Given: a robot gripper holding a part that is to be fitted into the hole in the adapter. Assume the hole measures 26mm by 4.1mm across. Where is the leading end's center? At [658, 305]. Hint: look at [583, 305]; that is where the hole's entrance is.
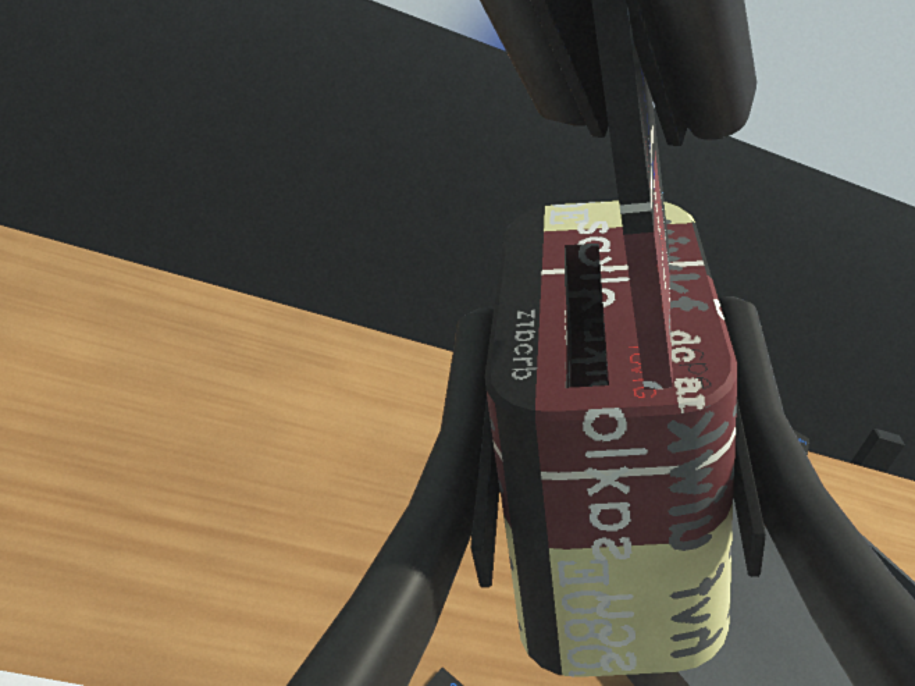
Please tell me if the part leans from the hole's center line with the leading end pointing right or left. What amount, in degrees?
right, 5°
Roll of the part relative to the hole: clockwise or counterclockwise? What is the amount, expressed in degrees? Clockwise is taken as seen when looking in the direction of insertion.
clockwise, 6°
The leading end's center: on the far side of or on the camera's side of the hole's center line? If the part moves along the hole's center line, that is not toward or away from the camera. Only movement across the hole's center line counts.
camera's side
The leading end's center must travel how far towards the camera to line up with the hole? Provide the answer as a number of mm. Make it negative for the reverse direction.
-12.6
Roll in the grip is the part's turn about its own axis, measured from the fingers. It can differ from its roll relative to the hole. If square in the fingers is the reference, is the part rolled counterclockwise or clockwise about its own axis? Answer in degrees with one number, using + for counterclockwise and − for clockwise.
19
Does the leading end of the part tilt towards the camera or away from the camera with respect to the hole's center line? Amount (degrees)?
towards, 4°
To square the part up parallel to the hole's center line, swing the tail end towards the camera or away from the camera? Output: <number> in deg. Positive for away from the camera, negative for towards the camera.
-4
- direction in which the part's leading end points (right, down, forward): [0.14, 0.92, 0.38]
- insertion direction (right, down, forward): [0.05, 0.90, 0.44]
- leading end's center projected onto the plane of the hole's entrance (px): [659, 381]
